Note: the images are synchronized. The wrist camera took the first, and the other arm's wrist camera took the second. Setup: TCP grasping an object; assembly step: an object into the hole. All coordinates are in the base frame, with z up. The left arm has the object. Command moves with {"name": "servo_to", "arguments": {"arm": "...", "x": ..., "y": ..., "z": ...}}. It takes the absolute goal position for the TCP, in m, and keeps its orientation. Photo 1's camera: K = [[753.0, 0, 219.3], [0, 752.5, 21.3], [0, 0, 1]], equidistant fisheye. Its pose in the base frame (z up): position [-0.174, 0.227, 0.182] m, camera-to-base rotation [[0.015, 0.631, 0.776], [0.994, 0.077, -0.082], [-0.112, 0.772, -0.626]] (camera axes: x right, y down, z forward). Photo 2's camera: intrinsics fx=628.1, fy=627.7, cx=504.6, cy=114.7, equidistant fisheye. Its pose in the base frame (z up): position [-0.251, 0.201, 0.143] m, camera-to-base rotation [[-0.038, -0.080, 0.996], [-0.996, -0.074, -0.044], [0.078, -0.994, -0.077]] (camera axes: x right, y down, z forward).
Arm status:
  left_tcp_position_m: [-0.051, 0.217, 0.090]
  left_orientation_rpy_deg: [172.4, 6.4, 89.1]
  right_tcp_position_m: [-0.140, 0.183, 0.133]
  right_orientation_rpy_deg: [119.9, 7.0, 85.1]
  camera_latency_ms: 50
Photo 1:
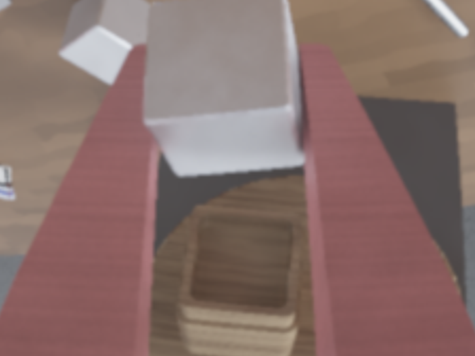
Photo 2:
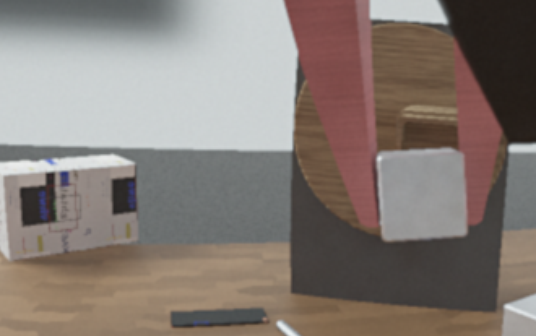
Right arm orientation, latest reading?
[119.9, 7.0, 85.1]
